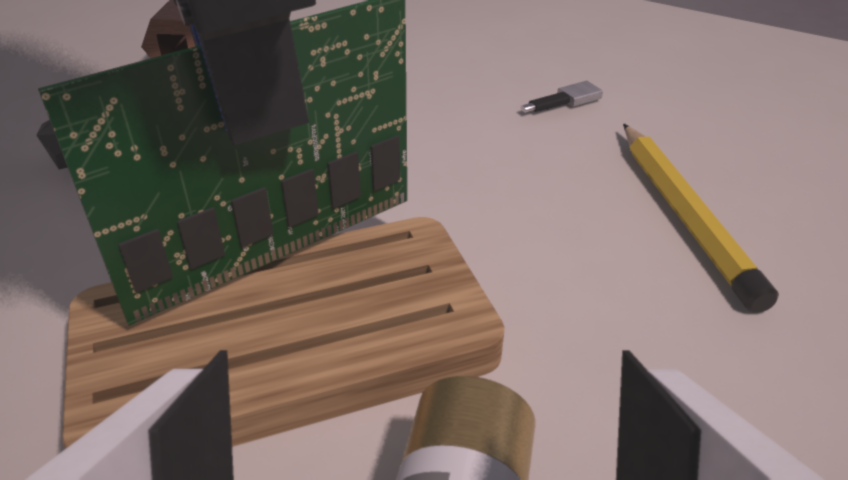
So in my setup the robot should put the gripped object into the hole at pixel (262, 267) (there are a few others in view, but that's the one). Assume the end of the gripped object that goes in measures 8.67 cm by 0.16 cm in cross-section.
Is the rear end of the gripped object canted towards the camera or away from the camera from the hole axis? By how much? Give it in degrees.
0°
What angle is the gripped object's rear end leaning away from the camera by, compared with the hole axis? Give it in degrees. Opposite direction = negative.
0
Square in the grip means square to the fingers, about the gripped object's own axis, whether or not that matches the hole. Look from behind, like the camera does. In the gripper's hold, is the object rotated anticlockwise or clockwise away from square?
It's rotated anticlockwise by 12 degrees.
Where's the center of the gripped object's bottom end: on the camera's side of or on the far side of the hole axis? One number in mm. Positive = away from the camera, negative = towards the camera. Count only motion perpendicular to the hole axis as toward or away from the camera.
0
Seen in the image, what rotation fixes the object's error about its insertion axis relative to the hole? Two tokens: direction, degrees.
clockwise 18
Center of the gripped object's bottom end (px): (281,255)
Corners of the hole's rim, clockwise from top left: (95,299), (408,231), (412,237), (95,308)
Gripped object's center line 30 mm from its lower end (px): (267,165)
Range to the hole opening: 20.0 cm
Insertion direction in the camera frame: [-0.01, 0.78, 0.63]
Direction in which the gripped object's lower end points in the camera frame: [-0.01, 0.77, 0.64]
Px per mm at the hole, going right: 3.7
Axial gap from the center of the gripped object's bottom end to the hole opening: 3 mm
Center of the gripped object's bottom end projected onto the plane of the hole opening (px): (283,262)
